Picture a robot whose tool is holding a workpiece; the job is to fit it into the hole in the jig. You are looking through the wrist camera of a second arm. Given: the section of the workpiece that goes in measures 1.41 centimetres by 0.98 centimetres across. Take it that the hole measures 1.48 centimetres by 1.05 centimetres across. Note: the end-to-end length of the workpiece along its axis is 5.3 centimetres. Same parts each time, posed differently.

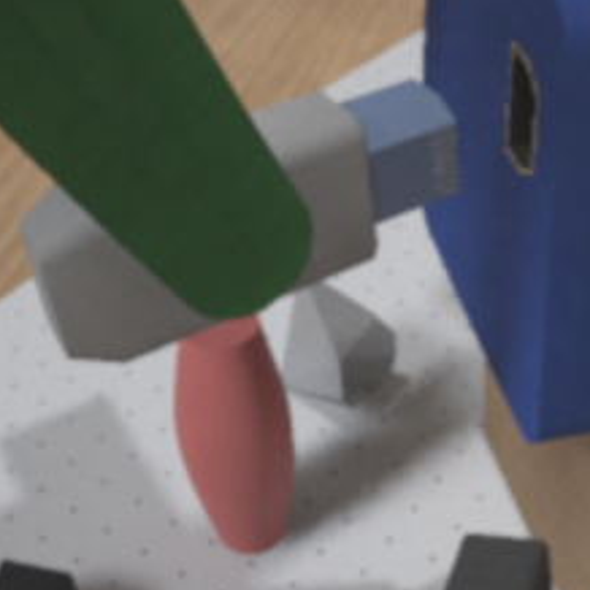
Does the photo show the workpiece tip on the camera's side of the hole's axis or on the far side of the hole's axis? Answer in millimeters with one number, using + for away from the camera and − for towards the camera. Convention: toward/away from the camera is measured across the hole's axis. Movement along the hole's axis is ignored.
+1

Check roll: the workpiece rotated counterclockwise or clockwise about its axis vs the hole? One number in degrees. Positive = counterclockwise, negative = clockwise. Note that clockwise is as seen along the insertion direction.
+1

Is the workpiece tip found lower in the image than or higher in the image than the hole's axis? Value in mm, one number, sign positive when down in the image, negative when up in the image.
+2

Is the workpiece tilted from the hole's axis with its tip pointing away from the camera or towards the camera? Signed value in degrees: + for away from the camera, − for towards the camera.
+14
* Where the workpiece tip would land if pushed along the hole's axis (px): [520, 133]

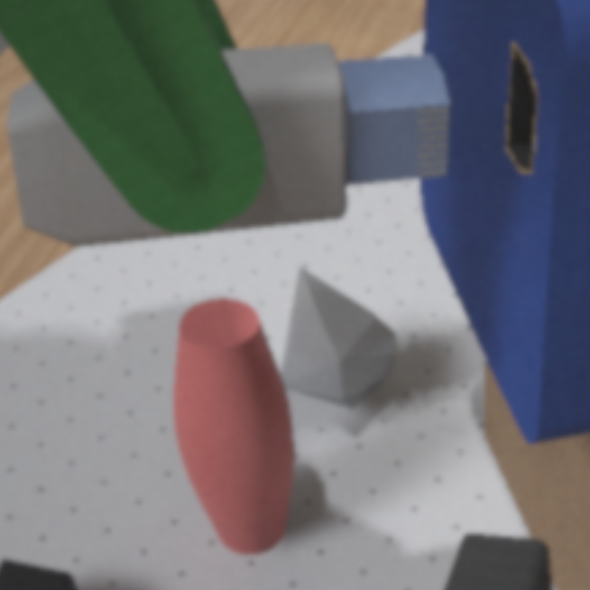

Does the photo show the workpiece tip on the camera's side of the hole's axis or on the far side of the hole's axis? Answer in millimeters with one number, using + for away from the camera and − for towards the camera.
0

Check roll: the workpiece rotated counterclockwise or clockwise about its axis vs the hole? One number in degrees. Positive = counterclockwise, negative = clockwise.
0

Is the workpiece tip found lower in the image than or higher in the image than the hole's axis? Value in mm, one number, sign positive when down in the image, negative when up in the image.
0

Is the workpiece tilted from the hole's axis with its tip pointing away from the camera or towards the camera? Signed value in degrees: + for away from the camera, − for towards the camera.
0
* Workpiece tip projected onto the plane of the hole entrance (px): [521, 114]

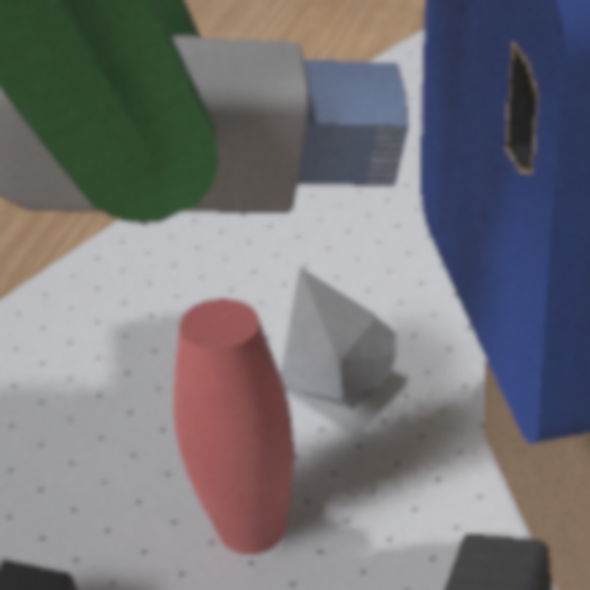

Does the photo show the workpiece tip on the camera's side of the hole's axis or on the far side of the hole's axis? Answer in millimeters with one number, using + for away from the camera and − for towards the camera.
+4

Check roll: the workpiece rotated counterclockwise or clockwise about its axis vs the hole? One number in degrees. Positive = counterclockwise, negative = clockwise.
-12

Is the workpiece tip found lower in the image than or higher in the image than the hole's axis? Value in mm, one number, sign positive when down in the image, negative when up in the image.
+1

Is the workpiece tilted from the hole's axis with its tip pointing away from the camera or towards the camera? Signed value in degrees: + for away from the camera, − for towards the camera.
+4
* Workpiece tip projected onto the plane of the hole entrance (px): [513, 120]

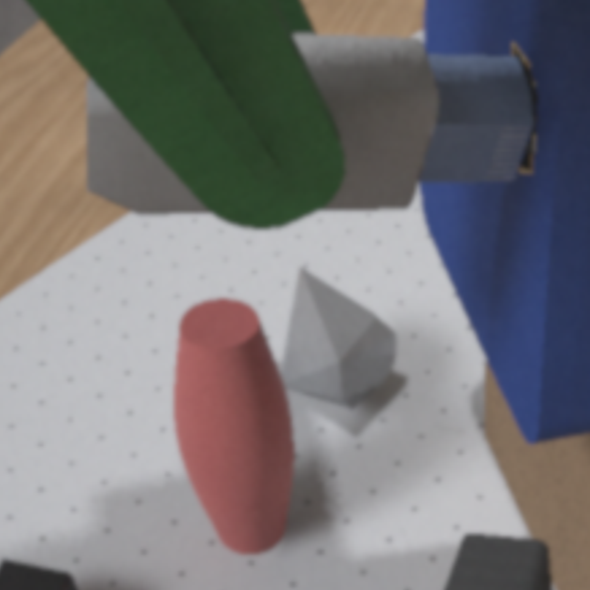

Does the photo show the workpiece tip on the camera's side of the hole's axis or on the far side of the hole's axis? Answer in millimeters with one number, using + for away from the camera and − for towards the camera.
-2

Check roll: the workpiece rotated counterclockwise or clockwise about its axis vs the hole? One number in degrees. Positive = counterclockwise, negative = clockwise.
-17

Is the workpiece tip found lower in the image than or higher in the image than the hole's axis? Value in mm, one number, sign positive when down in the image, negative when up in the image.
+1

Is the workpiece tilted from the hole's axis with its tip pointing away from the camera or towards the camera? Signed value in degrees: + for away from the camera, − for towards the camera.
+5
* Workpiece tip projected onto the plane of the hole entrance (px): [527, 124]

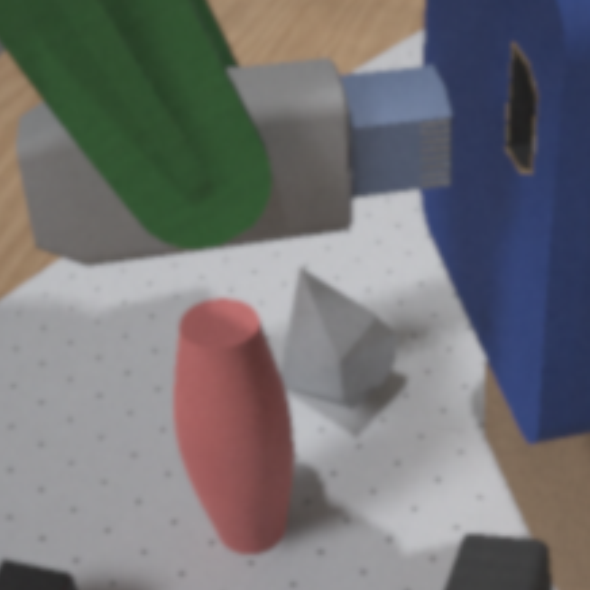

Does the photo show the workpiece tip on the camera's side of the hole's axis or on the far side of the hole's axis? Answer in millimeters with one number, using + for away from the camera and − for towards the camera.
+2

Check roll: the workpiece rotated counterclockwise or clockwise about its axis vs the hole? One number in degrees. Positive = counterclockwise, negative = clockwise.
-1

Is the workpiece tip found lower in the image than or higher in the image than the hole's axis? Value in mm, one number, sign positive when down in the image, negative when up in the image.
+1

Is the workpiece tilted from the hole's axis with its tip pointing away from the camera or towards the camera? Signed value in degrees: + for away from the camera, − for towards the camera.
0
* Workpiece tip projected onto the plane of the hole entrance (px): [518, 125]

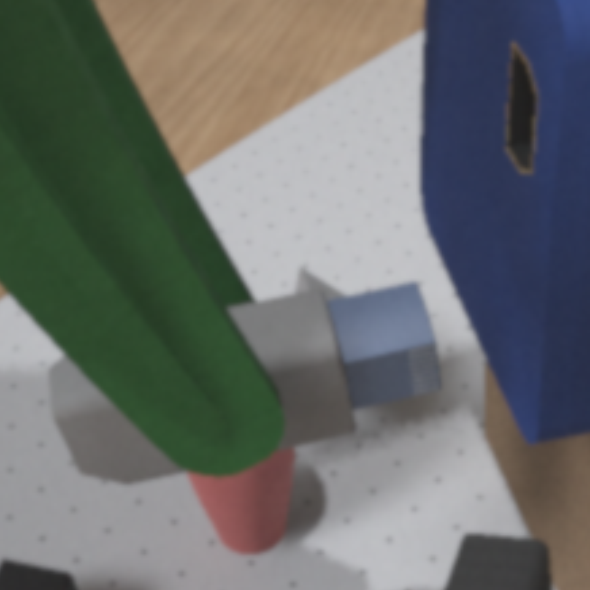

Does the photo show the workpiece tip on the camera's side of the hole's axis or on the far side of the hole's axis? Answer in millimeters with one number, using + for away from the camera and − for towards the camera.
+18

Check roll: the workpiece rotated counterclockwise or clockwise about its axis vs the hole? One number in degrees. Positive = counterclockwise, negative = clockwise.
-8

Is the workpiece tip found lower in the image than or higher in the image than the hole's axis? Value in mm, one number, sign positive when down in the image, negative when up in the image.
+28

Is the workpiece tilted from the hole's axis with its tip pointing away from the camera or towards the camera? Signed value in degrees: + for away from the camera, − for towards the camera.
-4
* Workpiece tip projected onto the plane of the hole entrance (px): [511, 328]

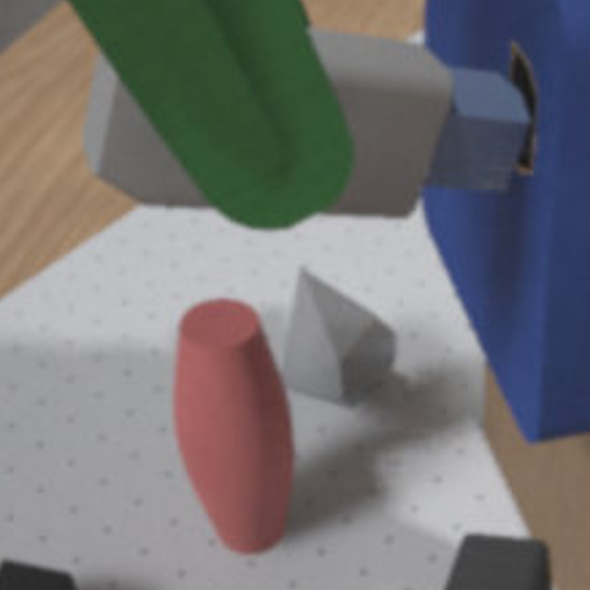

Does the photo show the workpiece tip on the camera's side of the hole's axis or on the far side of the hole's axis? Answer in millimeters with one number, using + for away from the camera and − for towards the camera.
+2

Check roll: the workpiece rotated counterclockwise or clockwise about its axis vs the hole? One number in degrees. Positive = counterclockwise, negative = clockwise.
0

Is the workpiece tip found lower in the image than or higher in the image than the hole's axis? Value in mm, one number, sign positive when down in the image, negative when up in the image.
+3

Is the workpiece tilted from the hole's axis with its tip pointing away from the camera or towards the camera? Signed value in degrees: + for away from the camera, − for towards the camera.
+19
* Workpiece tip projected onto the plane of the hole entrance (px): [519, 137]

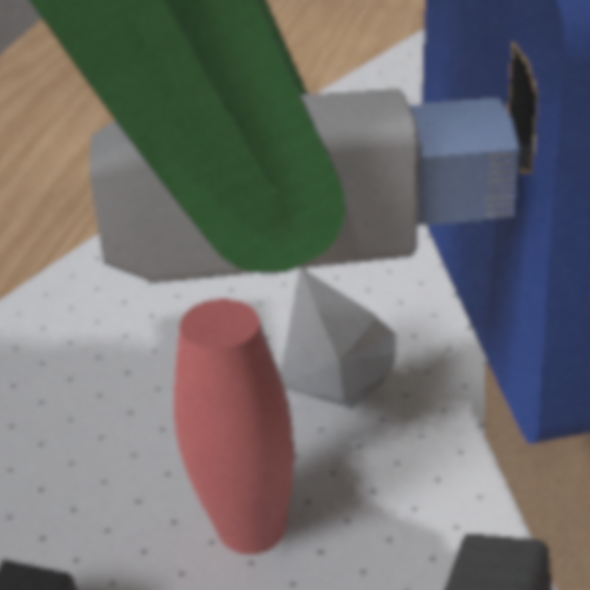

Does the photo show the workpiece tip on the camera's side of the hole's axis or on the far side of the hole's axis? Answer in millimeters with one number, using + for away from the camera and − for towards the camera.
+3

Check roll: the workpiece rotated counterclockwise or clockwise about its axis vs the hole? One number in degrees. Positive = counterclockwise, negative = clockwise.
0

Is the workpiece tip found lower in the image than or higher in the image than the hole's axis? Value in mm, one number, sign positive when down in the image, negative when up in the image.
+6

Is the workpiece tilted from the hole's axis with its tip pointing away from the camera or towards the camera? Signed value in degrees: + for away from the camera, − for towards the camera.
-1
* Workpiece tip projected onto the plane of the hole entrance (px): [520, 162]
